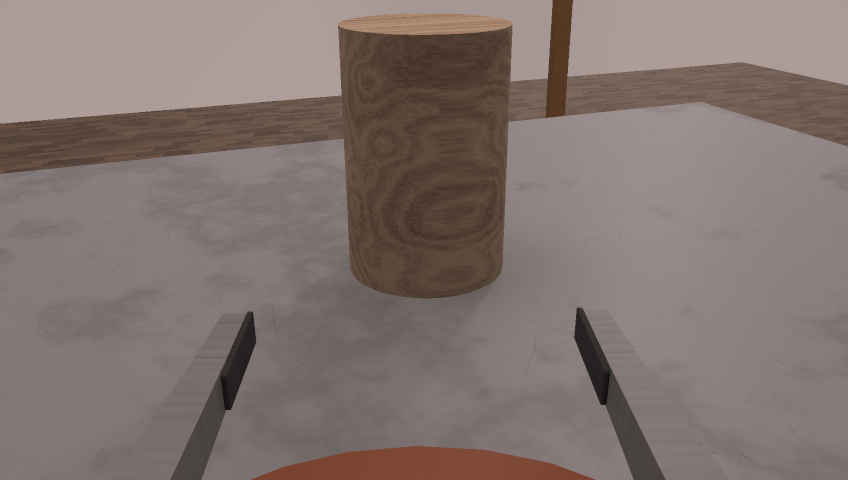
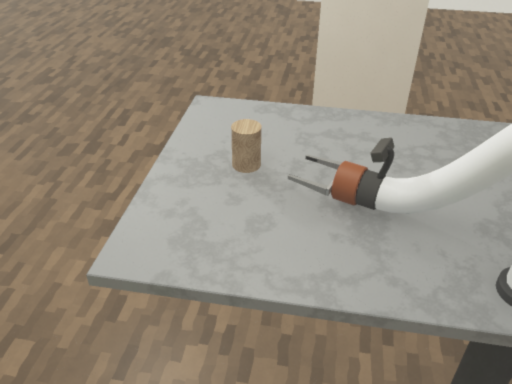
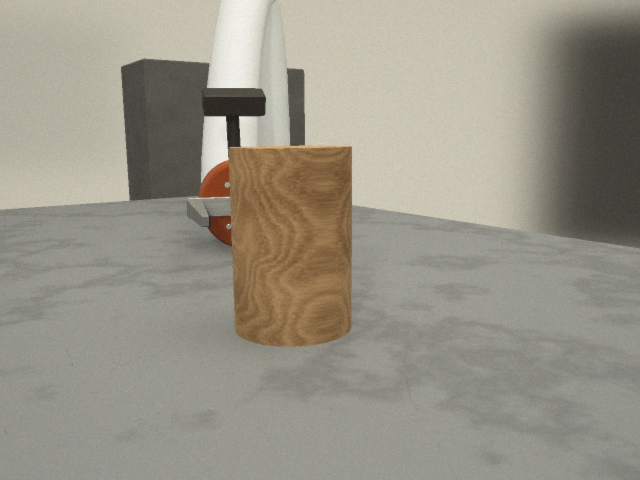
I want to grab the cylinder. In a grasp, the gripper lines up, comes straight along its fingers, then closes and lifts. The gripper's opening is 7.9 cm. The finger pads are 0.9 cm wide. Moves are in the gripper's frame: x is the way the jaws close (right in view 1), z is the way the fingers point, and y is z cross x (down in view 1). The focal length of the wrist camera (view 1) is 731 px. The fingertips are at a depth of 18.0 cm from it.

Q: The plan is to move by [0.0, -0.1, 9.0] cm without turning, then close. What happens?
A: The fingers miss it, and close on air.

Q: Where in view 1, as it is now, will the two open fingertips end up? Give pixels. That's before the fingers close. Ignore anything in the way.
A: [304, 196] and [523, 193]

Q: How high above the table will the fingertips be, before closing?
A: 4.5 cm

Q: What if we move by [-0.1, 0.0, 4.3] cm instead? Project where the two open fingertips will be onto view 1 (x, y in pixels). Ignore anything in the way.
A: [280, 254] and [543, 251]

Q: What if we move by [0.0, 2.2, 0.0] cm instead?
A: [263, 401] and [568, 397]

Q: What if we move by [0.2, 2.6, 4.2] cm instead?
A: [294, 329] and [546, 326]

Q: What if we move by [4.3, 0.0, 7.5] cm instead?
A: [423, 214] and [654, 211]
